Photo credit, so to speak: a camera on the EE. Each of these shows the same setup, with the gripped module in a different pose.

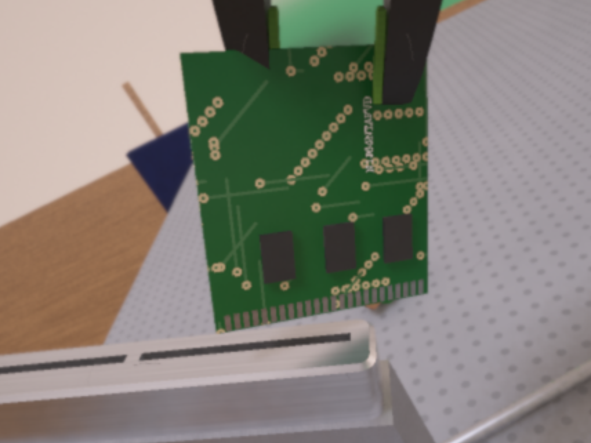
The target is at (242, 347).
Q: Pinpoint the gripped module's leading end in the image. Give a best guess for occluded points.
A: (327, 311)
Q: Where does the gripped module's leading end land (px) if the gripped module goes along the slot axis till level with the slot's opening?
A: (332, 333)
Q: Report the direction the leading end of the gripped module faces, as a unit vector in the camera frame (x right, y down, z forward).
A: [0.06, 0.95, 0.29]

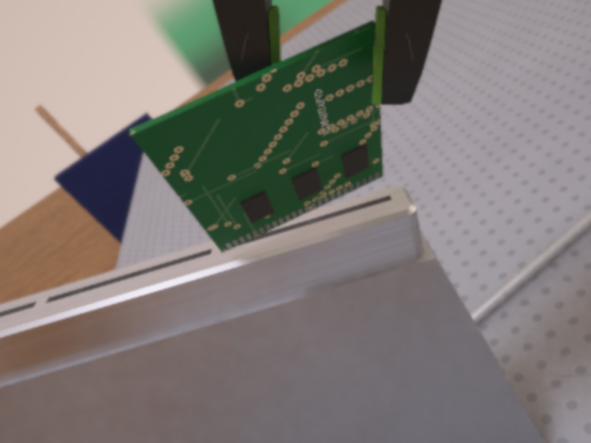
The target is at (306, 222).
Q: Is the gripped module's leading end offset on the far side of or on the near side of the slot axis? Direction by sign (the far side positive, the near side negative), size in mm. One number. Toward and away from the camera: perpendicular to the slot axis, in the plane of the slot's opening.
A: -3.2
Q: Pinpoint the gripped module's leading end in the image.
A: (302, 212)
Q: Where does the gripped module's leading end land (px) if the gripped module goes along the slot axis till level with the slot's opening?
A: (308, 228)
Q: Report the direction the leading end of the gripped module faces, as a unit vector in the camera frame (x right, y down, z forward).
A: [0.12, 0.40, 0.91]

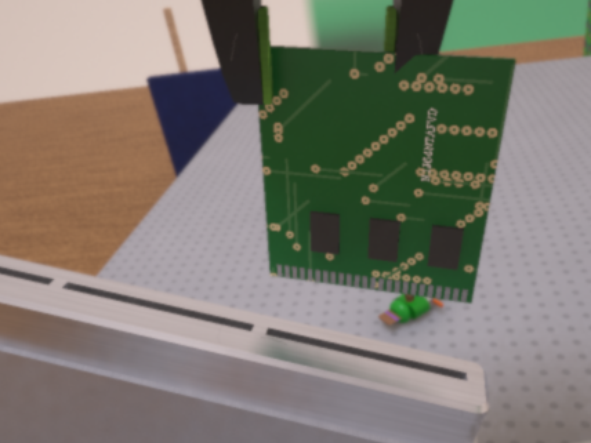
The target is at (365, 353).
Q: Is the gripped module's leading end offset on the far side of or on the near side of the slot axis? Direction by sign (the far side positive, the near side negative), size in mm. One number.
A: 7.3
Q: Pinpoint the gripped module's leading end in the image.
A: (367, 287)
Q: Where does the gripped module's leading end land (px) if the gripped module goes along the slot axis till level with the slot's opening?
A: (357, 331)
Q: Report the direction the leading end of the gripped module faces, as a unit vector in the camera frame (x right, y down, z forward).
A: [0.00, 0.85, 0.53]

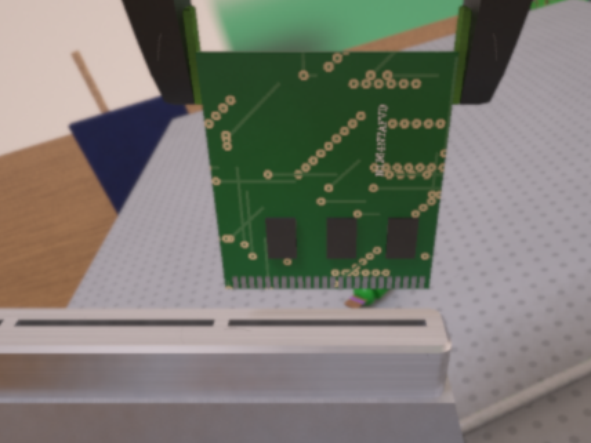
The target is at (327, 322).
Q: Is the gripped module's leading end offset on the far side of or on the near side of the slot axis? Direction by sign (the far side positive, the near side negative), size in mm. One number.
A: 0.0
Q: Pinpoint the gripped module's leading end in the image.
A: (327, 287)
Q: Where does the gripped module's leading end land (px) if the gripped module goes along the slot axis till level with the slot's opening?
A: (327, 322)
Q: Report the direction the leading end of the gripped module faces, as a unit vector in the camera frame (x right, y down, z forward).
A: [0.00, 0.85, 0.53]

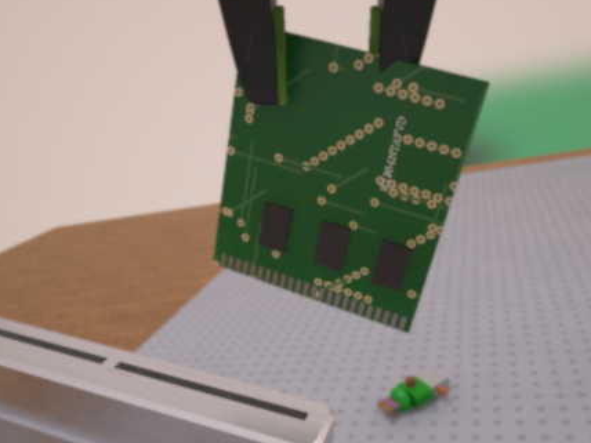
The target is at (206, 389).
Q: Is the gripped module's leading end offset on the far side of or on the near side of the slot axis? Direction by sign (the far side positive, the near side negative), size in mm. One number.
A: 5.0
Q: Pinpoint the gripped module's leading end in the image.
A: (307, 296)
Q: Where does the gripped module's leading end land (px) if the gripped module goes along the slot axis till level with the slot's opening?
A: (304, 373)
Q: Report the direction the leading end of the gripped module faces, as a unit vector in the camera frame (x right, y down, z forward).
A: [-0.20, 0.89, 0.42]

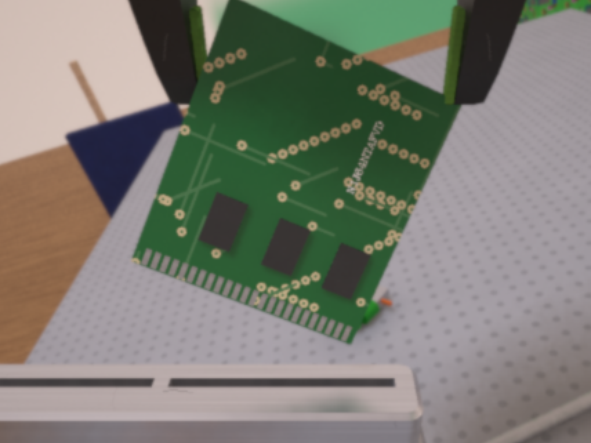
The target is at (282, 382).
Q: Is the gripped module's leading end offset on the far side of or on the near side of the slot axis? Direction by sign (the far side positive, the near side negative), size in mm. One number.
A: 5.7
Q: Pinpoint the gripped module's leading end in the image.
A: (244, 303)
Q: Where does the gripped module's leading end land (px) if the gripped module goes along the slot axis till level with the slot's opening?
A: (250, 368)
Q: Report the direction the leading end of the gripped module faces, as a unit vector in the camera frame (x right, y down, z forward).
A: [-0.40, 0.90, 0.17]

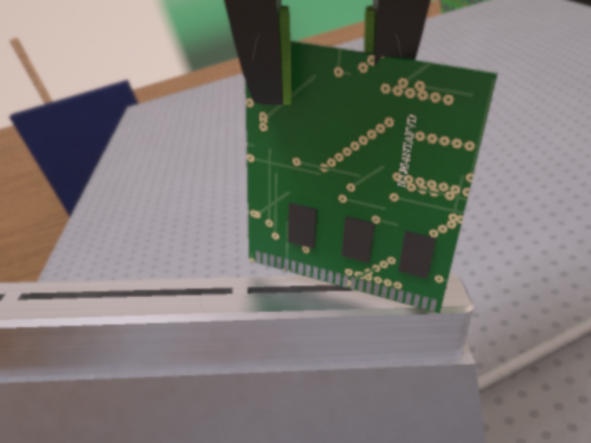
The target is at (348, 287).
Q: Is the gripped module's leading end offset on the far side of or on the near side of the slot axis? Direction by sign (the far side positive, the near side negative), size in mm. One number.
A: -2.5
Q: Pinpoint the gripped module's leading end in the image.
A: (340, 284)
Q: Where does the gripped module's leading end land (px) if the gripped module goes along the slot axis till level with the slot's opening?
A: (340, 293)
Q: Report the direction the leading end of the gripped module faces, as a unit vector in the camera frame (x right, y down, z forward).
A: [-0.07, 0.83, 0.55]

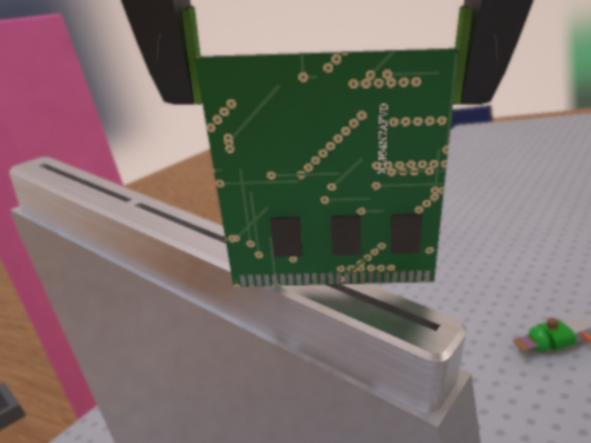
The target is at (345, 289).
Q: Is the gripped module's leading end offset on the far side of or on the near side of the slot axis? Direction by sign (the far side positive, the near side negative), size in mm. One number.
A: -0.3
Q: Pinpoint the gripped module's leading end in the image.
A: (333, 283)
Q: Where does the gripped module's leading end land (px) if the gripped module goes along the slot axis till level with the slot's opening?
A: (333, 289)
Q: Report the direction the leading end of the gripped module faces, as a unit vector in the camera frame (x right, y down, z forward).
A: [0.03, 0.82, 0.57]
